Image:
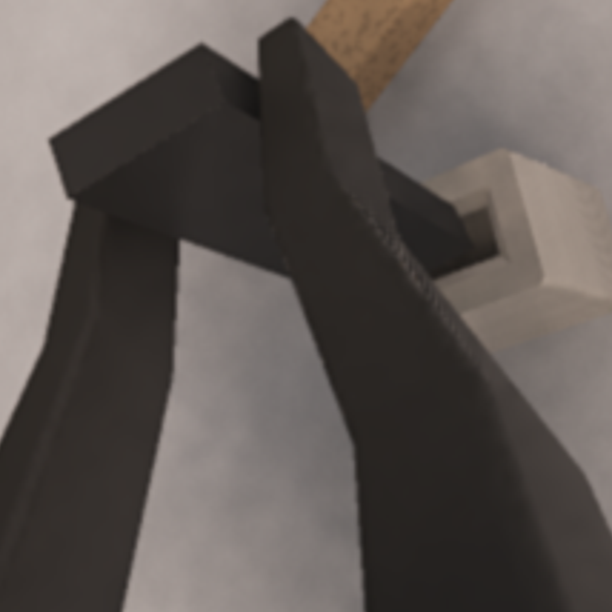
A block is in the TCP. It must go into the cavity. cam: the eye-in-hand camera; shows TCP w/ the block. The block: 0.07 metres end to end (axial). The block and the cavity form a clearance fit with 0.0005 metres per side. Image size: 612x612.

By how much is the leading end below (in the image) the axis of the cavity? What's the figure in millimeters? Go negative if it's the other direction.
1.6

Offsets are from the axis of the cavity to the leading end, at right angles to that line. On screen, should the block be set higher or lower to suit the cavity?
higher

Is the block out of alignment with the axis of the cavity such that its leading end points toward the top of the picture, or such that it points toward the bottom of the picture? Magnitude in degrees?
down, 5 deg

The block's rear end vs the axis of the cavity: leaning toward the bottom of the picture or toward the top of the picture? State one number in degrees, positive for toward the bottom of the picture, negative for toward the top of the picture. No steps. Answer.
-5

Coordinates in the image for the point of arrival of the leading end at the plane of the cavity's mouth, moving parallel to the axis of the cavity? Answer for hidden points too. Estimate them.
[434, 262]

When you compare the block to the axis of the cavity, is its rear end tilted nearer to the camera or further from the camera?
nearer

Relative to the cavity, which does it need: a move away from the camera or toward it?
away

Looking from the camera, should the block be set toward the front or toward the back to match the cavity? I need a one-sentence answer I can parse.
It should be set toward the back.

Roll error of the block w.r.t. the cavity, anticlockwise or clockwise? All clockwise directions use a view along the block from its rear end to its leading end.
anticlockwise

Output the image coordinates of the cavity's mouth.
[431, 250]

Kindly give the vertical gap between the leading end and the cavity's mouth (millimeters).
6.8 mm

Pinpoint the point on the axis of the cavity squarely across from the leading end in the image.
[406, 244]
